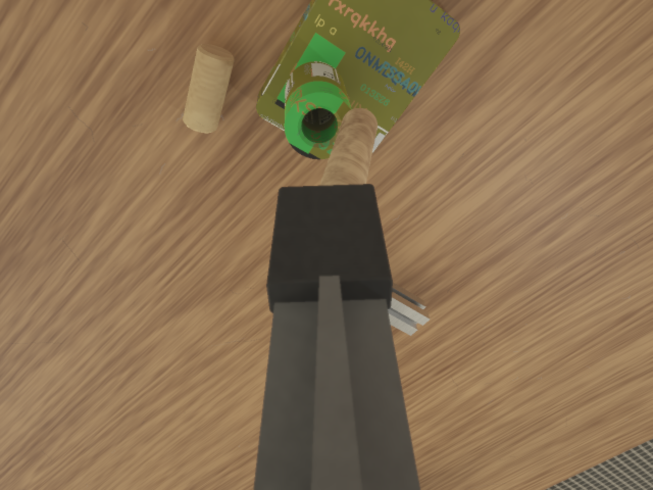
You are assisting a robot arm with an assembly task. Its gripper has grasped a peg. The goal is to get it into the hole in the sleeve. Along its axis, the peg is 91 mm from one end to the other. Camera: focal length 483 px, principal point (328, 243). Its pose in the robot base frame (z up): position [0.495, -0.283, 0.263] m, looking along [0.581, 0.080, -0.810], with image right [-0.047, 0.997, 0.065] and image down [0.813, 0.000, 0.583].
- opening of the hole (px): (319, 127)
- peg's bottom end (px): (359, 125)
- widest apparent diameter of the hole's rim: 37 px
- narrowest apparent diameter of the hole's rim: 35 px
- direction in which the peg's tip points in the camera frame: [0.16, -0.60, 0.79]
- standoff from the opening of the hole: 2 mm
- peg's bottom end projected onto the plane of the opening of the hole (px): (359, 123)
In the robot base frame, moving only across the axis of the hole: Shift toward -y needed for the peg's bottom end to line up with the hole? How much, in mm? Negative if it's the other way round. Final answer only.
17
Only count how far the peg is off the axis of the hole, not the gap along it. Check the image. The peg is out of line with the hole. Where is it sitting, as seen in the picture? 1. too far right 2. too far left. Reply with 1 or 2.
1
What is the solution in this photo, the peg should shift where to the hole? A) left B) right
A
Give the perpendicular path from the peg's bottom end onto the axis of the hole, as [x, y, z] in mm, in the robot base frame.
[2.1, -17.1, 0.0]
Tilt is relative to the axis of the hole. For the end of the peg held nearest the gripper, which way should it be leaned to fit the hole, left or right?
right
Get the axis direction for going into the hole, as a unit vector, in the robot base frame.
[0.00, 0.00, -1.00]
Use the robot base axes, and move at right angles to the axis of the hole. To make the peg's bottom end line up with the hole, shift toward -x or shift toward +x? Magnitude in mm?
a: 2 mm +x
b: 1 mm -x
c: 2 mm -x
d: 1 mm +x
a
